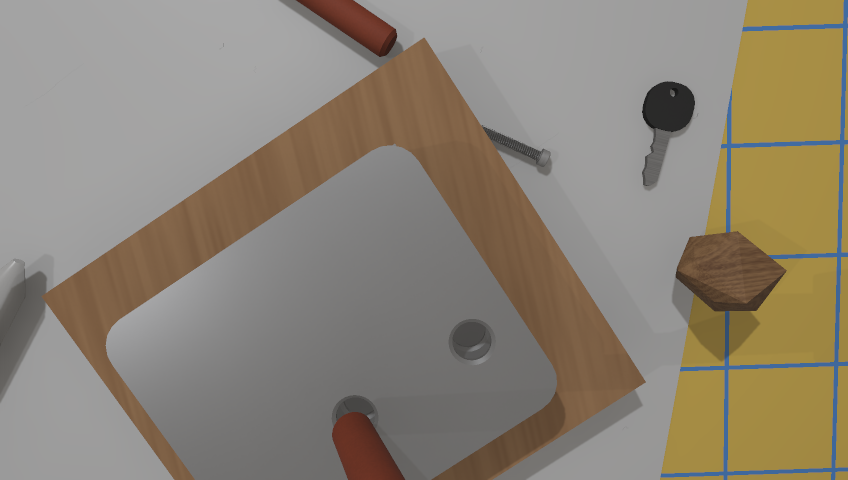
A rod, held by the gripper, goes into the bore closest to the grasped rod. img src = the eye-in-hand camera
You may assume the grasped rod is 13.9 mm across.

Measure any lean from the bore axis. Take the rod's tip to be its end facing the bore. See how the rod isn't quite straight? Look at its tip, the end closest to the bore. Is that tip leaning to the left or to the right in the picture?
Left
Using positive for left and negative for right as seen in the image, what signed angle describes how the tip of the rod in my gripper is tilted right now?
18°
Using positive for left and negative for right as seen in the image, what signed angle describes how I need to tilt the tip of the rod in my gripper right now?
-18°
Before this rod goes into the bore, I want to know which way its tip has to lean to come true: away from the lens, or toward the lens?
Toward the lens
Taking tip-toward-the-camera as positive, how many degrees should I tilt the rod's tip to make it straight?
6 degrees
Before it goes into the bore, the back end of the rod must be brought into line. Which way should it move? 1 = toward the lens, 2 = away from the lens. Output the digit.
2
